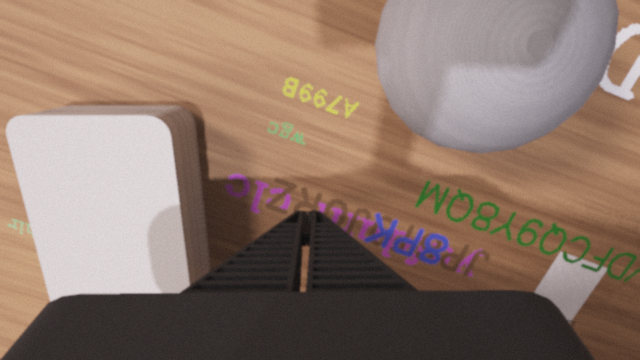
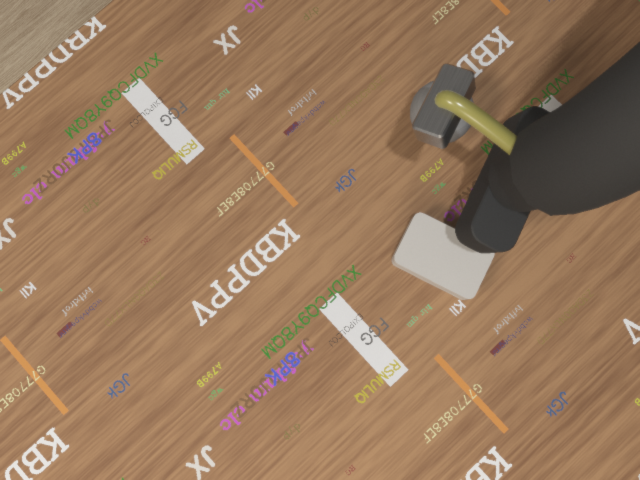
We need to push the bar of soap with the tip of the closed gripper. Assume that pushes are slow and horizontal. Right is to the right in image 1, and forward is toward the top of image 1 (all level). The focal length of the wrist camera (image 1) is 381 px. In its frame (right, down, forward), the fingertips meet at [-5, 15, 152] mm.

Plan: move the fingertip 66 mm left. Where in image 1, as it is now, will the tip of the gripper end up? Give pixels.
[143, 216]

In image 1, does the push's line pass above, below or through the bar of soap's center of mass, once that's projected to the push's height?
Through it

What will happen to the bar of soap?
It slides along with almost no turn.

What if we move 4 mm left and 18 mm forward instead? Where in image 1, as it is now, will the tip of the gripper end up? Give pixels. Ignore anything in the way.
[297, 173]

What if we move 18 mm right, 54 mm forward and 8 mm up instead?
[360, 78]

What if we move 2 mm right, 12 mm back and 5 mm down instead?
[313, 238]
